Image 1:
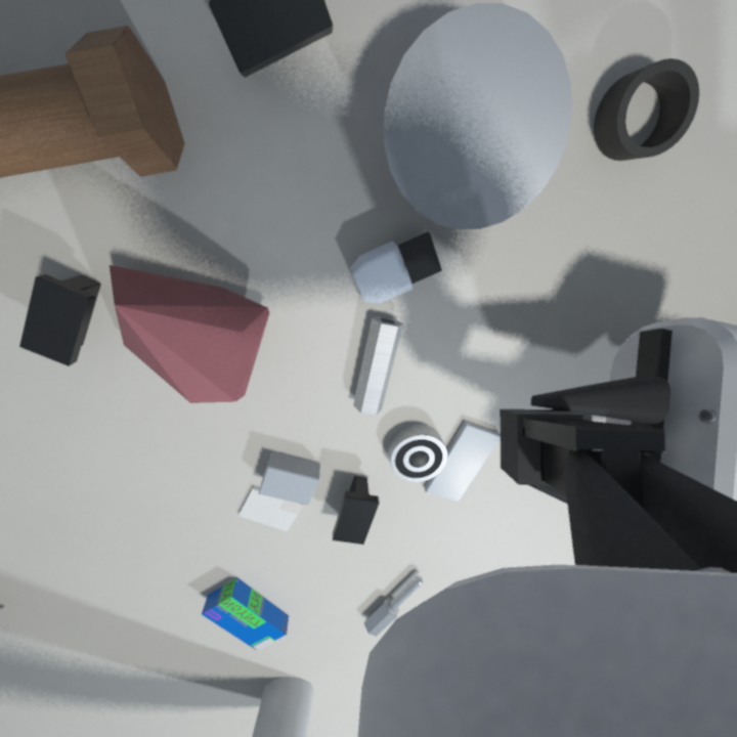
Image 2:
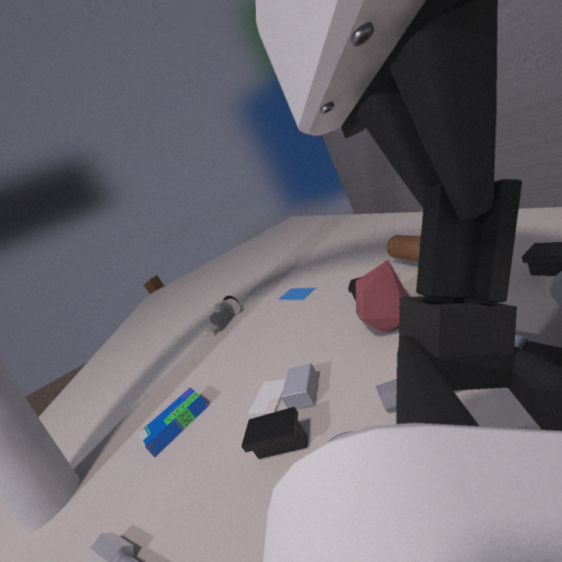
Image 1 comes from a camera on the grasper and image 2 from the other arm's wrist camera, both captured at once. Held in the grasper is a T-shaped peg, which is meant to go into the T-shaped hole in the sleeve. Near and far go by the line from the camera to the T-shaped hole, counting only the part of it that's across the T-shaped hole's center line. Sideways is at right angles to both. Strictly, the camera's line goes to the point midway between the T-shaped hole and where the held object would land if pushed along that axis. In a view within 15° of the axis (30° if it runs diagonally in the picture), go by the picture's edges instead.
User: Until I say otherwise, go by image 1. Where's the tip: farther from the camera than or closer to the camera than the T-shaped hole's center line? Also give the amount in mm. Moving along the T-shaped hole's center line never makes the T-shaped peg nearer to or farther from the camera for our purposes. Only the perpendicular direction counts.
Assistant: 0 mm
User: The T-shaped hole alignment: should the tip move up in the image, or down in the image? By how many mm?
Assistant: 0 mm
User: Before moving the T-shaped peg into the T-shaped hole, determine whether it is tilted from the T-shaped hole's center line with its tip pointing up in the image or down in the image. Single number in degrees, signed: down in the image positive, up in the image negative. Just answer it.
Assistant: 3
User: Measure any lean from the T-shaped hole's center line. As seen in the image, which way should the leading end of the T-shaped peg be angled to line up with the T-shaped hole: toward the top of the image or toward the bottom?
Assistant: top
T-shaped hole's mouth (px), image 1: (554, 450)
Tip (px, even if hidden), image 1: (556, 450)
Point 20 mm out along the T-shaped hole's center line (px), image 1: (584, 463)
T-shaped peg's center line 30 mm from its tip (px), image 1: (611, 468)
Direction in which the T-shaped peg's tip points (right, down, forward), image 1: [0.07, 0.08, 0.99]
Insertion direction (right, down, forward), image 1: [0.11, 0.04, 0.99]
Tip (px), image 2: (452, 296)
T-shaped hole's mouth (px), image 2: (451, 301)
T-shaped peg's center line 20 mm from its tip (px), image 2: (458, 233)
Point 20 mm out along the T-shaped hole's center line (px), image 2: (453, 238)
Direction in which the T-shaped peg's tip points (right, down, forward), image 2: [-0.02, 0.99, 0.13]
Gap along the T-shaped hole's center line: 2 mm
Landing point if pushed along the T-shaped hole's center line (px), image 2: (451, 301)
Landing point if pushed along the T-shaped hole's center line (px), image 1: (554, 449)
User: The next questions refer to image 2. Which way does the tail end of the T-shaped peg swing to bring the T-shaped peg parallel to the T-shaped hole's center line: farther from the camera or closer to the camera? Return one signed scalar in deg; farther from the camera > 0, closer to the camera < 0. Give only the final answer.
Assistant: 0
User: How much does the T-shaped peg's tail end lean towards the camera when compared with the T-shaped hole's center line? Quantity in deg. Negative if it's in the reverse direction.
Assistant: 0
